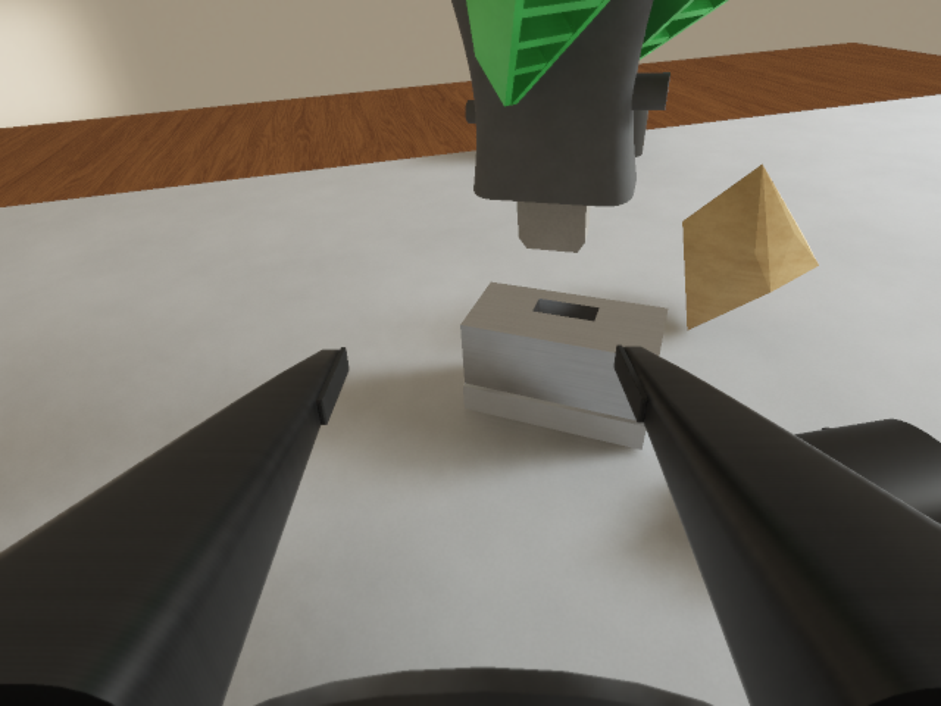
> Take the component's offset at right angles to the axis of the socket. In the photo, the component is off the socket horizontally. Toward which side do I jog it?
The right side

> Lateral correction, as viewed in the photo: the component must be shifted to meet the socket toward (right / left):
Right

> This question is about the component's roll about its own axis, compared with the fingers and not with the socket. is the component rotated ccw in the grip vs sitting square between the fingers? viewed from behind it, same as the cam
yes

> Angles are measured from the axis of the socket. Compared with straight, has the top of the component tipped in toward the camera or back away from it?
It has tipped 9 degrees in toward the camera.

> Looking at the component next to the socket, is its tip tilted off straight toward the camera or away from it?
Its tip is tilted off away from the camera.

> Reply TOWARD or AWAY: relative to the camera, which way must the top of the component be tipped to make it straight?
AWAY

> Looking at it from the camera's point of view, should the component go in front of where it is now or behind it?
behind

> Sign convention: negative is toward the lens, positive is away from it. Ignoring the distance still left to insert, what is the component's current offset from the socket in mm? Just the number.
-1.6

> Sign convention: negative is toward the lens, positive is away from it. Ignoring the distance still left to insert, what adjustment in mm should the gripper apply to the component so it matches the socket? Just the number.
1.6

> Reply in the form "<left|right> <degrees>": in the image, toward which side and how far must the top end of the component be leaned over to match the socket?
right 2

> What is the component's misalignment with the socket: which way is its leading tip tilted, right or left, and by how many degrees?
Right, 2 degrees

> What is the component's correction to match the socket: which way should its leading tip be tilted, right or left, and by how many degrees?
Left, 2 degrees
